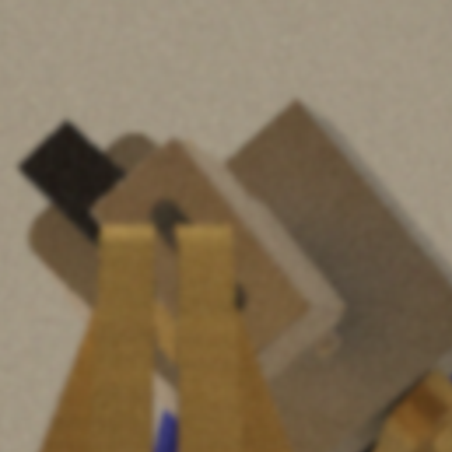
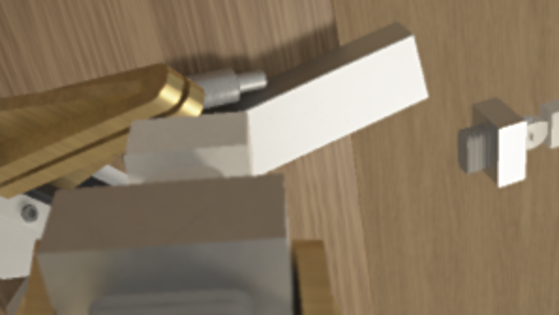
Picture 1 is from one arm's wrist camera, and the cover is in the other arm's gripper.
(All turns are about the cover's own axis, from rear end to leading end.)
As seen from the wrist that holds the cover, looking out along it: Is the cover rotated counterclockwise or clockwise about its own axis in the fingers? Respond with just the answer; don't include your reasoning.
counterclockwise
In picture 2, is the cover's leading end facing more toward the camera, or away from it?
away
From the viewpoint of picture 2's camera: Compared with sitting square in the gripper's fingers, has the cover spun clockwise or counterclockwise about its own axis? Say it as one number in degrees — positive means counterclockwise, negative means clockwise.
8
